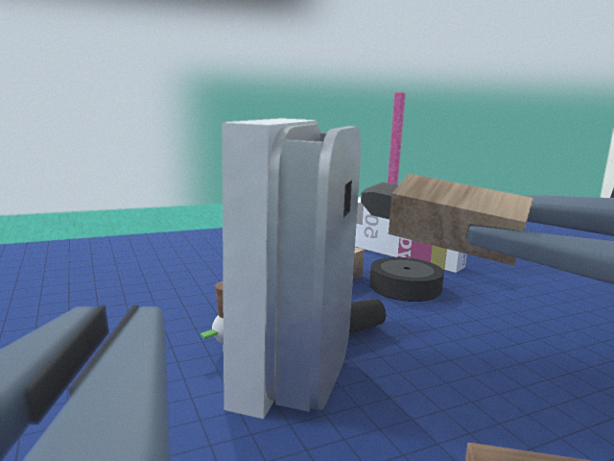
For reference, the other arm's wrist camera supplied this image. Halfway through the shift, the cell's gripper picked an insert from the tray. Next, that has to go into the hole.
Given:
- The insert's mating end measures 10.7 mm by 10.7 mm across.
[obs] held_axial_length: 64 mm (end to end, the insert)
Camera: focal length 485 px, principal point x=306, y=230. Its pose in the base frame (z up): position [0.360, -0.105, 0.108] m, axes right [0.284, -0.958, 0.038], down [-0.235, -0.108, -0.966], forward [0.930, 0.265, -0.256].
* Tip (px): x=362, y=195
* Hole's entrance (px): x=347, y=198
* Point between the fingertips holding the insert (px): x=463, y=217
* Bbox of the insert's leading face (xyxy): [360, 188, 365, 202]
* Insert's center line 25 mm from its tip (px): x=421, y=208
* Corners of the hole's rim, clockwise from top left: x=345, y=184, x=352, y=179, x=350, y=211, x=343, y=218
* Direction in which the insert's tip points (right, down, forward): [-0.88, -0.24, 0.41]
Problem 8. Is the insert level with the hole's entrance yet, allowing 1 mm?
Yes
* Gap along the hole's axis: 0.7 mm
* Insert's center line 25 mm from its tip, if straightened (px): x=423, y=200
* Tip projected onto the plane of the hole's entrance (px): x=361, y=195
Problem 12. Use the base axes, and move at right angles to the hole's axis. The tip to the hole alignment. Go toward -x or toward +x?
-x
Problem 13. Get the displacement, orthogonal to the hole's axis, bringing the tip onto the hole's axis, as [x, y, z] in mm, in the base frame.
[-29.0, 0.0, 3.7]
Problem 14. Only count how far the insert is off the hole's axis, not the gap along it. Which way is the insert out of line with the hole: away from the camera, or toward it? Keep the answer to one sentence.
It is out of line away from the camera.
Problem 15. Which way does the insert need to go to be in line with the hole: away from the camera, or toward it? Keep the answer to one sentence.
It needs to go toward the camera.
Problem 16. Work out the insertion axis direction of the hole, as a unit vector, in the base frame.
[0.00, 1.00, 0.00]
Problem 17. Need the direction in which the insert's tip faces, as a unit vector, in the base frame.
[0.19, 0.98, 0.09]
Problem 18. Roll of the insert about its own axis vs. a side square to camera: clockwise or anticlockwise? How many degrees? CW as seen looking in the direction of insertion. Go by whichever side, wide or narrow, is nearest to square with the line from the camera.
27.6° anticlockwise
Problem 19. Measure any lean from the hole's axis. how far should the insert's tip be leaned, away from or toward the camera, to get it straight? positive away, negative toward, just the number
-9.7°
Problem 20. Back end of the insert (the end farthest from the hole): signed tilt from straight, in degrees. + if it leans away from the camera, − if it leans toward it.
-9.7°
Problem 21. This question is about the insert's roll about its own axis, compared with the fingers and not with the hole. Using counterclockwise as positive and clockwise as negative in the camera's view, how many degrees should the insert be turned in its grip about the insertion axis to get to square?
-7.5°
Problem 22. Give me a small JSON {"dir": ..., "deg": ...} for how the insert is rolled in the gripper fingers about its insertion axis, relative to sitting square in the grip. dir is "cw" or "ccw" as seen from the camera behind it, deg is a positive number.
{"dir": "ccw", "deg": 7.5}
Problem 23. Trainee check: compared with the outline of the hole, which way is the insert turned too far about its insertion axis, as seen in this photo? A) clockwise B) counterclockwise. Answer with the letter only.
B
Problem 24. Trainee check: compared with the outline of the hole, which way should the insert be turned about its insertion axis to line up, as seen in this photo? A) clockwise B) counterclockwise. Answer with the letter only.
A
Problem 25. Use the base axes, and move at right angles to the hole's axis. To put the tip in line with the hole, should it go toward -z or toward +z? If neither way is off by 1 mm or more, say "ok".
+z
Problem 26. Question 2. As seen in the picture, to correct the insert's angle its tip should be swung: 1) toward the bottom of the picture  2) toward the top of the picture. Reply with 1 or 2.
1
